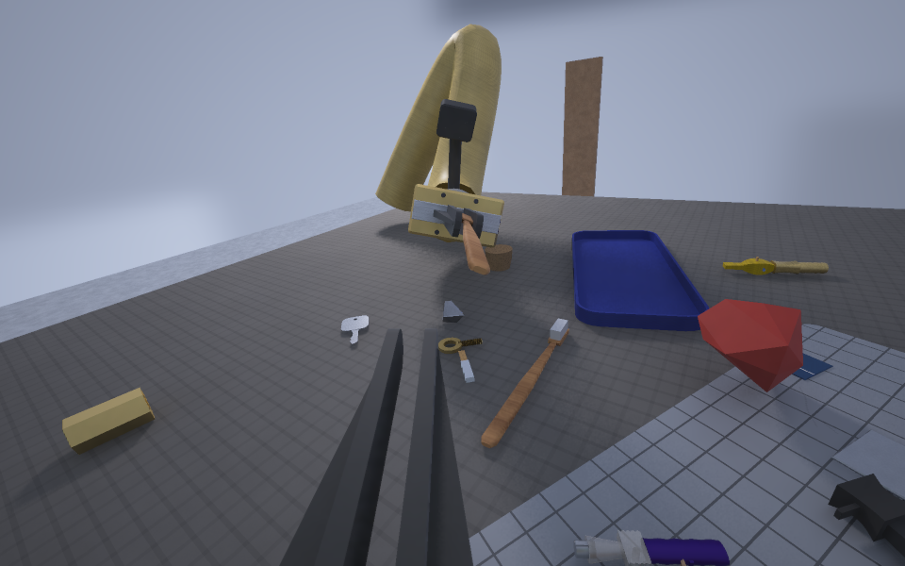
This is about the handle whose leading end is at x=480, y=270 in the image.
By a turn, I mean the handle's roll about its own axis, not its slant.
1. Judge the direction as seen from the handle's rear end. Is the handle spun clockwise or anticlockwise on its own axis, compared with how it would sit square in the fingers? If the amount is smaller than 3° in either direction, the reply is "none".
anticlockwise

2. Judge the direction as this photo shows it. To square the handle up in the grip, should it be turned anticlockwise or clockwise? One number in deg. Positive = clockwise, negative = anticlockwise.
-12

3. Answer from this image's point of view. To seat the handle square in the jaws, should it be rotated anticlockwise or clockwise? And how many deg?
anticlockwise, 12°
